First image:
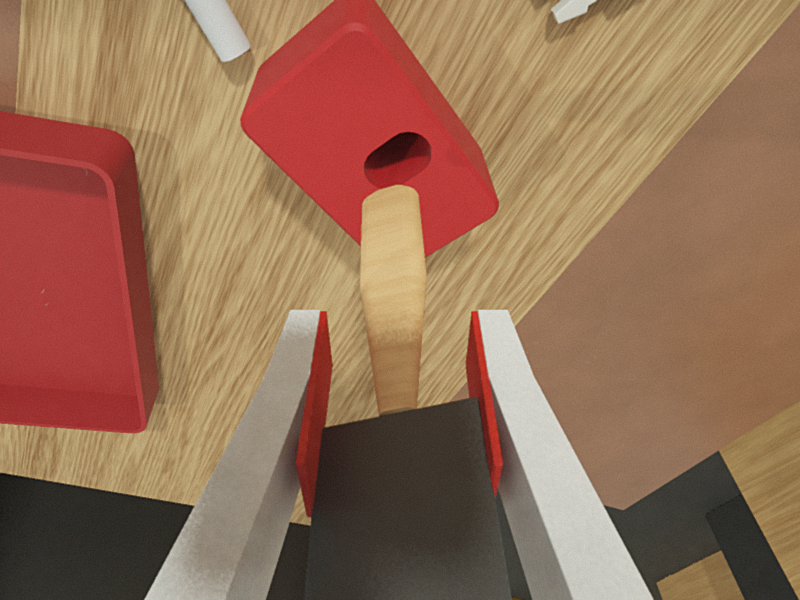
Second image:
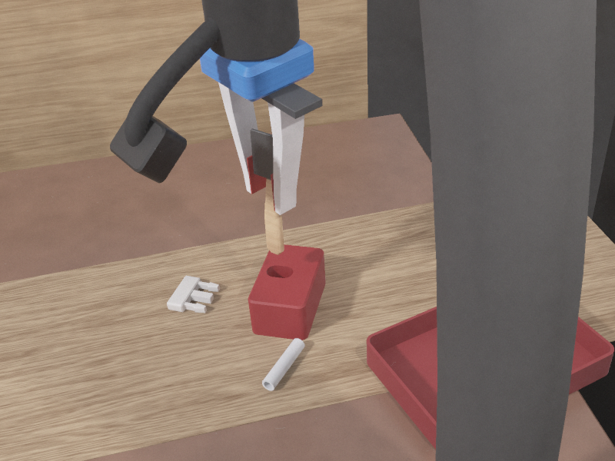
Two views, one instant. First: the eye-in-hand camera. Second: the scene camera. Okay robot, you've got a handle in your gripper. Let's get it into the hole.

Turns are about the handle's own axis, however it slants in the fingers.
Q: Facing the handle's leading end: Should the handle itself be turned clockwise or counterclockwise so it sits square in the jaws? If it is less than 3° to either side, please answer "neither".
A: counterclockwise
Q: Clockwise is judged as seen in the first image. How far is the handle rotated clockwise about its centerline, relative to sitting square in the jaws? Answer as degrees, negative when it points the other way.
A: -17
